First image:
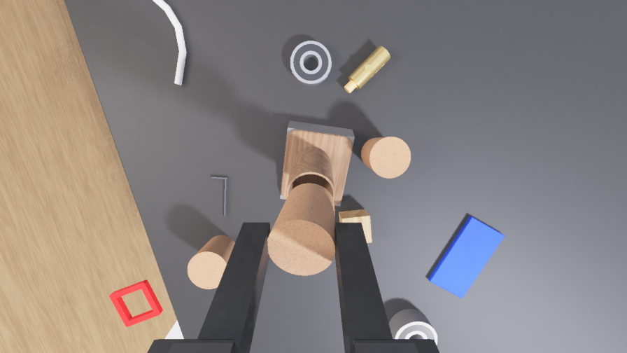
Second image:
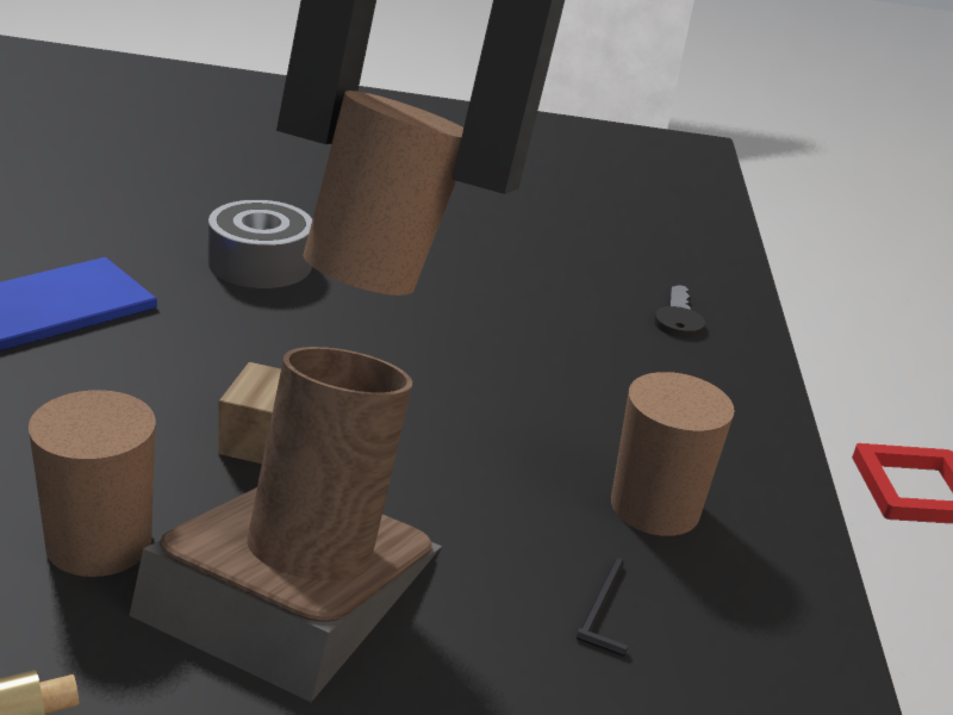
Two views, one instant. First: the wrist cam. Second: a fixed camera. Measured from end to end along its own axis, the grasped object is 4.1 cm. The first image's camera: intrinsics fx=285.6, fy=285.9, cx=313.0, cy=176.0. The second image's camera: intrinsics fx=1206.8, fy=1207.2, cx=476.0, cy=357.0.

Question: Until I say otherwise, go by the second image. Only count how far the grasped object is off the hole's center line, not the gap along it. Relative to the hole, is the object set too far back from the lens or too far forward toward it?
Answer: Too far forward toward the lens, 7.9 mm.
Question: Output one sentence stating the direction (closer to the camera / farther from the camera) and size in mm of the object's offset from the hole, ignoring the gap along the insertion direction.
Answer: The object is 7.9 mm closer to the camera.
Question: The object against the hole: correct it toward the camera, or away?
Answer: away
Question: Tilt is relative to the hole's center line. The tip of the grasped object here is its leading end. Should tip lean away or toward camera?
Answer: toward
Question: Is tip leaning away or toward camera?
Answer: away
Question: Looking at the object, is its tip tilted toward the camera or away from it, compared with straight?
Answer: away
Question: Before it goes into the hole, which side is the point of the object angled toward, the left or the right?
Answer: It's angled toward the left.
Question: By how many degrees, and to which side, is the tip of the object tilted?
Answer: 6° to the left
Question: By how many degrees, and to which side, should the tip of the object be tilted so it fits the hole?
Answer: 6° to the right
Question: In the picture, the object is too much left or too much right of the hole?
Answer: Too much left
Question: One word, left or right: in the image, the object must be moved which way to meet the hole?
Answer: right
